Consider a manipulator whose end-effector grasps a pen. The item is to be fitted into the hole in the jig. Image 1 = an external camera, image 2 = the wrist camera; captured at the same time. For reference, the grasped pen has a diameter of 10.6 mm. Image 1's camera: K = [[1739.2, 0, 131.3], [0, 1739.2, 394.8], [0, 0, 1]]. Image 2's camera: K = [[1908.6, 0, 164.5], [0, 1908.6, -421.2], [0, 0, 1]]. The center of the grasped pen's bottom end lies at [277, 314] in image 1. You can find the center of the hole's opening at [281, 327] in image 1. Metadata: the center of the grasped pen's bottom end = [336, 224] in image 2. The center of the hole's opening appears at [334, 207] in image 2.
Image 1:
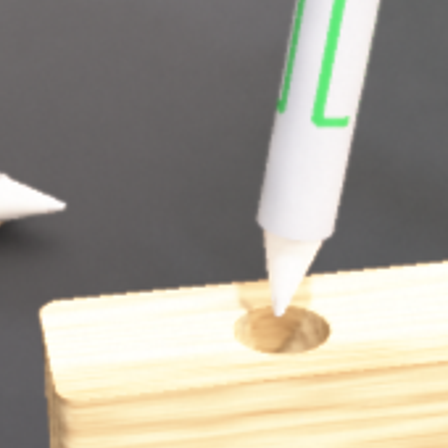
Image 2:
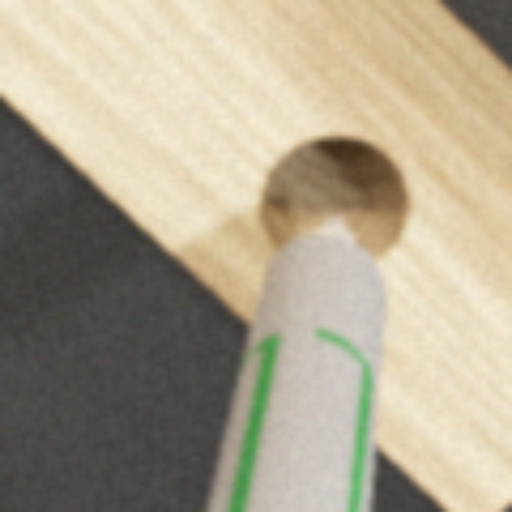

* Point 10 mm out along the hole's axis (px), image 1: [282, 266]
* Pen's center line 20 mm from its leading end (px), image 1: [302, 184]
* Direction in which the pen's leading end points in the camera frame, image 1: [-0.13, 0.87, 0.48]
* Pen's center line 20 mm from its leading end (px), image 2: [319, 329]
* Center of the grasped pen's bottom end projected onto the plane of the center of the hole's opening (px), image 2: [334, 214]
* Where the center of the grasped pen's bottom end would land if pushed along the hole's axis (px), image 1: [277, 326]
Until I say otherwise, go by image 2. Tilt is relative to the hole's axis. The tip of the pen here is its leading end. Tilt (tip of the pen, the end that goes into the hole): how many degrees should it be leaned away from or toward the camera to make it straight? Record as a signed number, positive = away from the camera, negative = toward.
-6°
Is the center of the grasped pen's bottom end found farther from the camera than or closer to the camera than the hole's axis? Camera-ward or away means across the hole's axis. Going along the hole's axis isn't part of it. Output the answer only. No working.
Farther
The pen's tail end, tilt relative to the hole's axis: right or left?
Left
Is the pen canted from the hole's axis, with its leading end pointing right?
Yes
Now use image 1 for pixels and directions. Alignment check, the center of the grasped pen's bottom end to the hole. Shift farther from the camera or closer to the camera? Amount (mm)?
0.4 mm closer
